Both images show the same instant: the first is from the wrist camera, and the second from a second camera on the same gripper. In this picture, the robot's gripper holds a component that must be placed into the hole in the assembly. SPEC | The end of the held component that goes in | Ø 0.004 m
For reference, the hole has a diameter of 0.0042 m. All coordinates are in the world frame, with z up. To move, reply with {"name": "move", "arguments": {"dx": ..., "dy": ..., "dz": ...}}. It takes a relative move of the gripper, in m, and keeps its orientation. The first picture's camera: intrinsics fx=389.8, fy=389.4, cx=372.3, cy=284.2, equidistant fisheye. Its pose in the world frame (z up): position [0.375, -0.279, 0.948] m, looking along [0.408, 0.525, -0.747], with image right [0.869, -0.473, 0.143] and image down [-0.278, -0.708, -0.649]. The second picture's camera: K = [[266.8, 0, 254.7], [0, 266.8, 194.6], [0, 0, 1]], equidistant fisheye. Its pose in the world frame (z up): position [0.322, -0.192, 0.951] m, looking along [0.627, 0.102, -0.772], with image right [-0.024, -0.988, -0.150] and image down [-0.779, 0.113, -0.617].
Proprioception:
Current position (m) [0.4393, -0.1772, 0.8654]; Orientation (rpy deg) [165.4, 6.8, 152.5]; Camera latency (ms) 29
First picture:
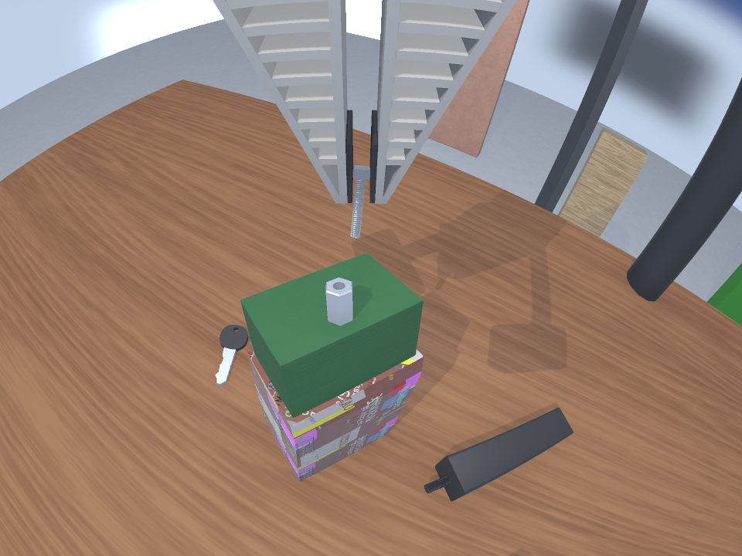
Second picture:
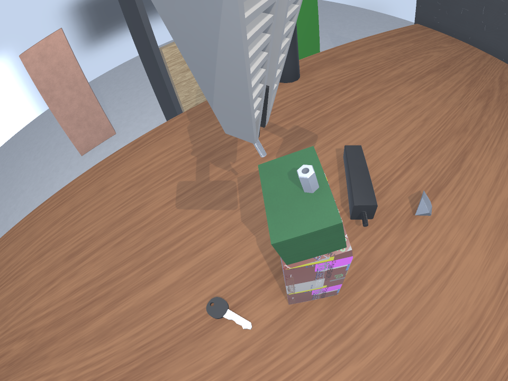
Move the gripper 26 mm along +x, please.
{"name": "move", "arguments": {"dx": 0.0260, "dy": 0.0000, "dz": 0.0000}}
